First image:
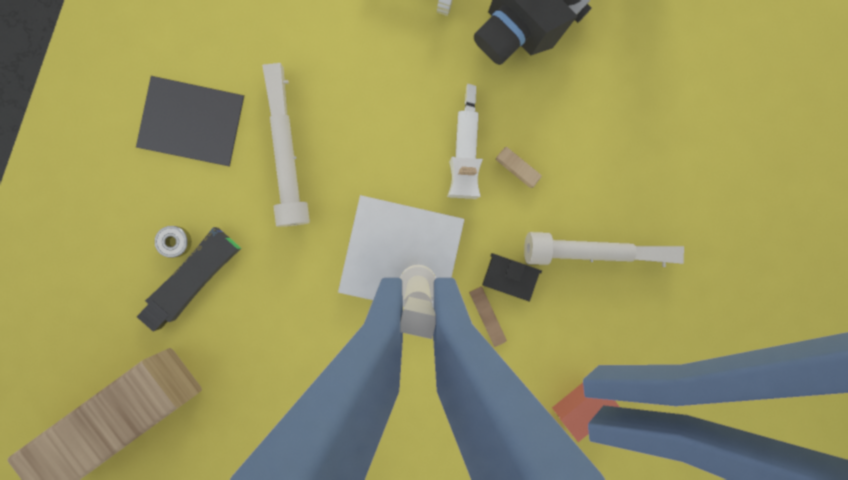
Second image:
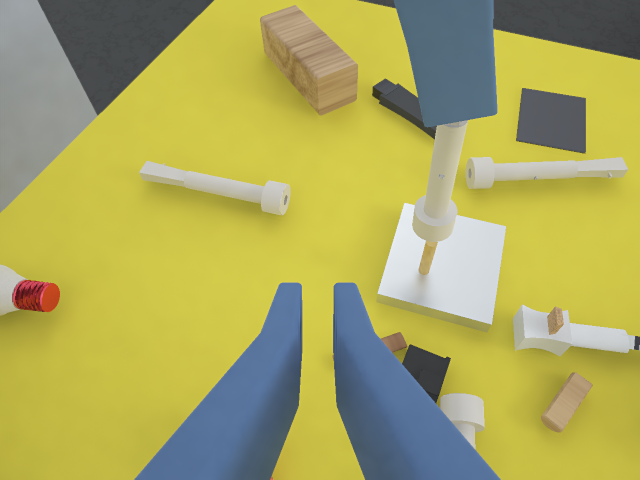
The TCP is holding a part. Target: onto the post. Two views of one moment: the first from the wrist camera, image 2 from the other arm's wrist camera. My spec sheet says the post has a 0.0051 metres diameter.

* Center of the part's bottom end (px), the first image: x=417, y=283
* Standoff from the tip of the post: 12 mm
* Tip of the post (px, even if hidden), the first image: x=417, y=278
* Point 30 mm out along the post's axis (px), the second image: x=444, y=197
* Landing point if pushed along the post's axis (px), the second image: x=428, y=241
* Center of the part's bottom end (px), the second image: x=432, y=226

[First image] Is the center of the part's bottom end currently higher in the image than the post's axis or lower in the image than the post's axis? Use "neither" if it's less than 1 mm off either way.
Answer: Lower

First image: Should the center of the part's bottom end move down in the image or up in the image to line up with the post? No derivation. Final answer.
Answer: Up
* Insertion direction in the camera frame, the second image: [0.02, 0.56, 0.83]
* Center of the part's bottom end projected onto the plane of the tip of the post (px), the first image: x=417, y=281

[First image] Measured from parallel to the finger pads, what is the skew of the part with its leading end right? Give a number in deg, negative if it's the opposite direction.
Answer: 0
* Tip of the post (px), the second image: x=431, y=241

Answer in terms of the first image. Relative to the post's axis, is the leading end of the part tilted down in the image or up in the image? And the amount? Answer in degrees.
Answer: Up, 2°
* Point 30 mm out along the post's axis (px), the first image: x=419, y=283

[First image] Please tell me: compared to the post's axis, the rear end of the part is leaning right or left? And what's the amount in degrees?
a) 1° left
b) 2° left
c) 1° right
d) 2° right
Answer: b

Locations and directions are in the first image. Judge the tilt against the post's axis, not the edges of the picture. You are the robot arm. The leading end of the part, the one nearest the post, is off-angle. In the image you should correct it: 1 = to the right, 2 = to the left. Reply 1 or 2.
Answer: 2
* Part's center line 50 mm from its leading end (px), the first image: x=417, y=302
